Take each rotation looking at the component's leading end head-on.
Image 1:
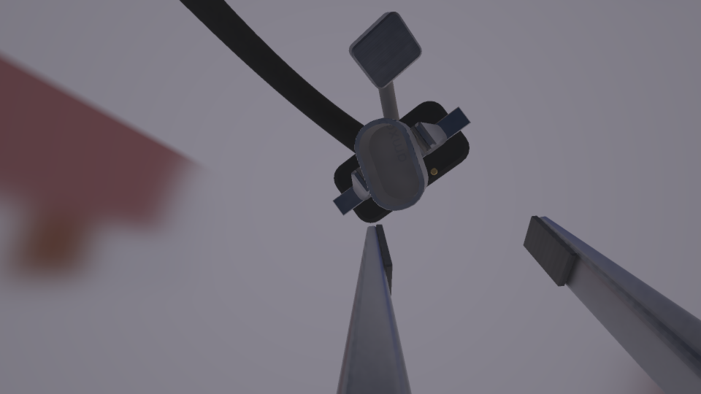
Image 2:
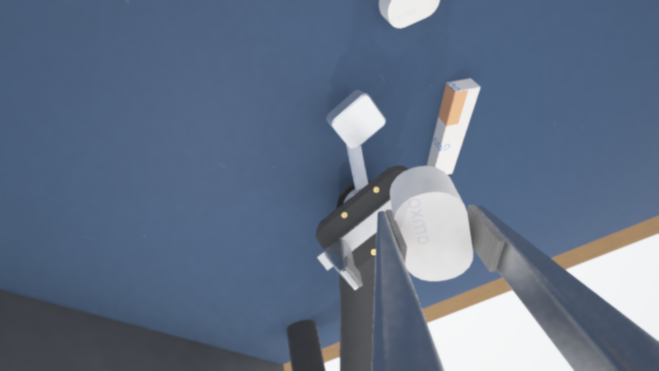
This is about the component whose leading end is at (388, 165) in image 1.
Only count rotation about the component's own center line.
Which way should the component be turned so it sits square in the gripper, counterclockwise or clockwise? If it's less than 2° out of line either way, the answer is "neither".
Counterclockwise
